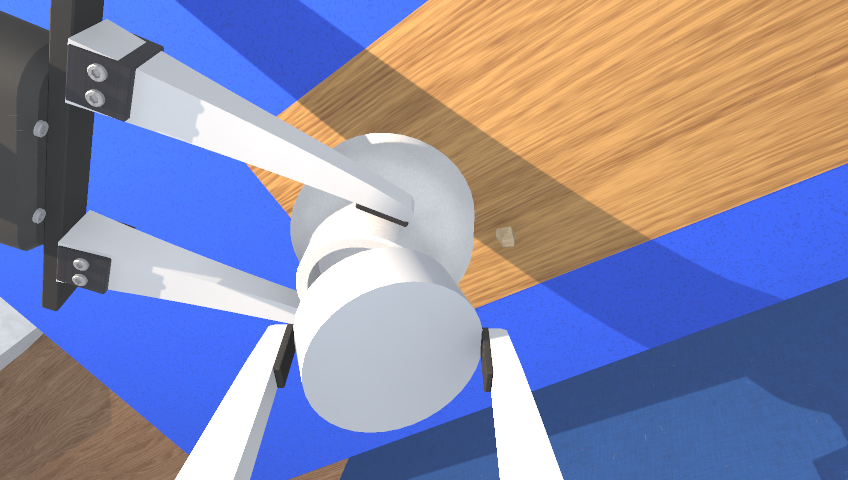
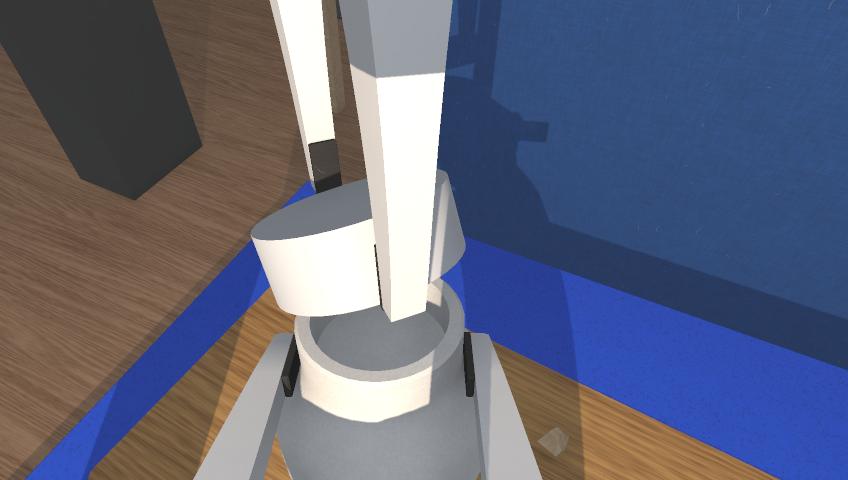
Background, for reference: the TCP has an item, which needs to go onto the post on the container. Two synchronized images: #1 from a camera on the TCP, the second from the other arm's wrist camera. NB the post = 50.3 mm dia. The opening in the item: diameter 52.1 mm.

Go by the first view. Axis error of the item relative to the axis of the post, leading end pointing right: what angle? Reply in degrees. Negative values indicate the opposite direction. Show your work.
Leading end at (379, 321)
20 mm back along its center line: (396, 359)
If it were straight, that would be at (368, 367)
The difference has a component of 24.7 px right
At about 3.3 px/mm, that's 24.7 / 3.3 = 7.5 mm
Its tail end leans asin(7.5 / 20) = 22° that way, so its leading end points left
=> -22

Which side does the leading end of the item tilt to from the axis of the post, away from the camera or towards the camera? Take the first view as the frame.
Away
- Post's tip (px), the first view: (364, 294)
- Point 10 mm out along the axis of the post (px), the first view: (359, 314)
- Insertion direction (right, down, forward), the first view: [0.10, -0.56, 0.82]
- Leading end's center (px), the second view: (371, 268)
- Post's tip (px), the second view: (380, 314)
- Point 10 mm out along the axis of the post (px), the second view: (378, 289)
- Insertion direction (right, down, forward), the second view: [0.00, 0.78, 0.62]
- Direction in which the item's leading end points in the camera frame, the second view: [0.26, 0.92, 0.30]
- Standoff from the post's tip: 12.0 mm
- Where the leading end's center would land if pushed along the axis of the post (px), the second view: (373, 297)
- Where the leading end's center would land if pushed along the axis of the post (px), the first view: (385, 298)

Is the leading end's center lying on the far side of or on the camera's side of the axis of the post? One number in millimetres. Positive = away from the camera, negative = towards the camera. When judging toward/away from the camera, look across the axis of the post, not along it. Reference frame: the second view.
7.2

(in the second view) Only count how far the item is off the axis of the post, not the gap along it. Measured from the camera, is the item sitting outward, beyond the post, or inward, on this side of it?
Outward

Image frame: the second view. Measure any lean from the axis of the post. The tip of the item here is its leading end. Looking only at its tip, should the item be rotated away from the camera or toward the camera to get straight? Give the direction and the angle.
Away from the camera, 22°

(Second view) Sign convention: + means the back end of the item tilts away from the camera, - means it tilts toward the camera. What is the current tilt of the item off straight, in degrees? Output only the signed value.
+22
